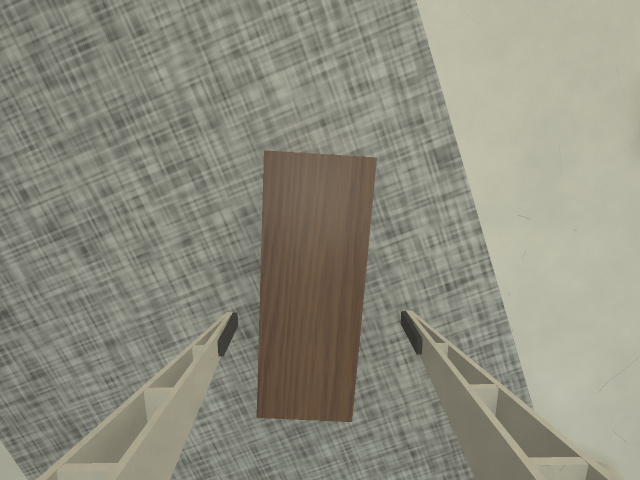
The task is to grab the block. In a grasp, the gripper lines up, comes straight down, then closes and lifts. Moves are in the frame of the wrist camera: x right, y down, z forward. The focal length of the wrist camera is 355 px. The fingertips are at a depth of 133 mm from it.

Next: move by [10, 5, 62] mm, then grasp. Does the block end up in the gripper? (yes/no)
no

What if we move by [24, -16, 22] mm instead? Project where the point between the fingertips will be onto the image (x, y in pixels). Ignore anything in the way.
[375, 269]

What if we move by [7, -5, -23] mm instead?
[343, 319]

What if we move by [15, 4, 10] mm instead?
[357, 324]

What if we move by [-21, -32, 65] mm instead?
[281, 236]
